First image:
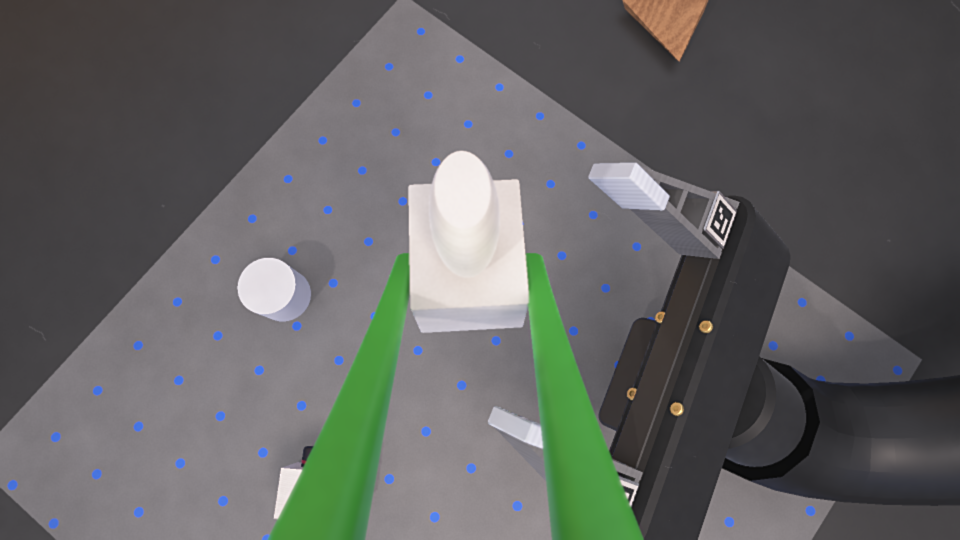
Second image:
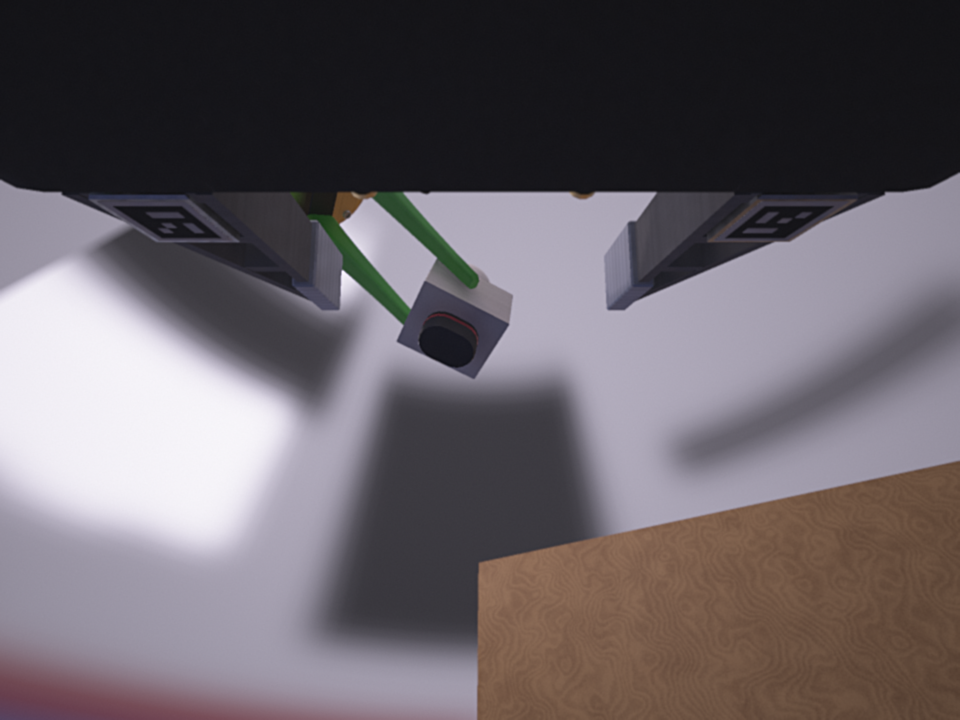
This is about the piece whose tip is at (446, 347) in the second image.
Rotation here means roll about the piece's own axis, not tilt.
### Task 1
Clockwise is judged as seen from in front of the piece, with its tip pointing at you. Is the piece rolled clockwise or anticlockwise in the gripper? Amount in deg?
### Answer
3° clockwise
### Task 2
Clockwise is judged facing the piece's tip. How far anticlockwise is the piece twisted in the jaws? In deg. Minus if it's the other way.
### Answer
-3
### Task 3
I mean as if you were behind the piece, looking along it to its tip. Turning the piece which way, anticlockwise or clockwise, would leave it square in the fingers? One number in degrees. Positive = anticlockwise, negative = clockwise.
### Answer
-3
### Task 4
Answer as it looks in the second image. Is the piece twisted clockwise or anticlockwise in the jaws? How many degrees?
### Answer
3° clockwise
